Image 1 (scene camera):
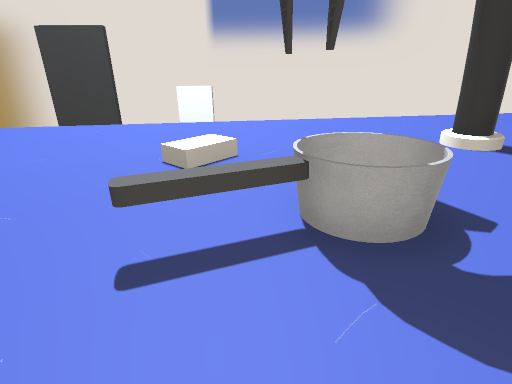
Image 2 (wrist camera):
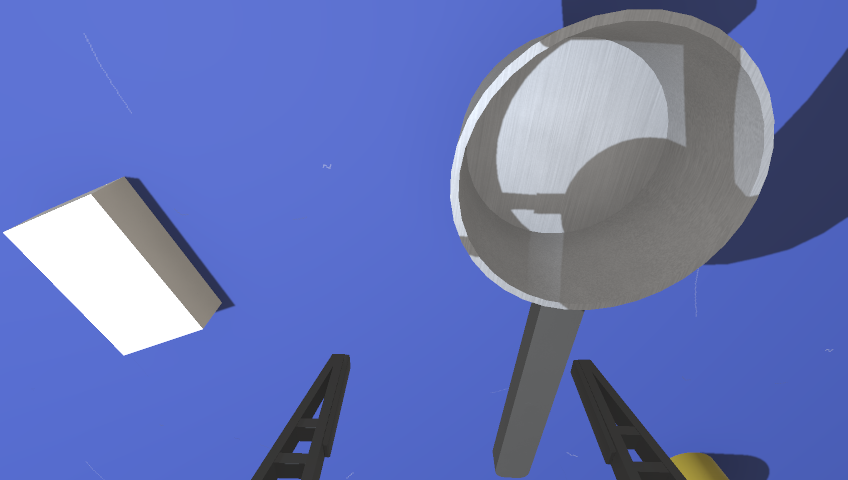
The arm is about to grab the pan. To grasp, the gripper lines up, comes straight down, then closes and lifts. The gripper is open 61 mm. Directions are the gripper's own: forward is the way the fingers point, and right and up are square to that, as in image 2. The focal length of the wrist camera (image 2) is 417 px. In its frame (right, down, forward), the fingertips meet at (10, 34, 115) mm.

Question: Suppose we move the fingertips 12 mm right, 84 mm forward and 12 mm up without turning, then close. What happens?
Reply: It swings in the fingers, since they grip too far from its center of mass.

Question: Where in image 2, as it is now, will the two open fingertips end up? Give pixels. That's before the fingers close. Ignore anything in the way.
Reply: (408, 200) and (548, 203)
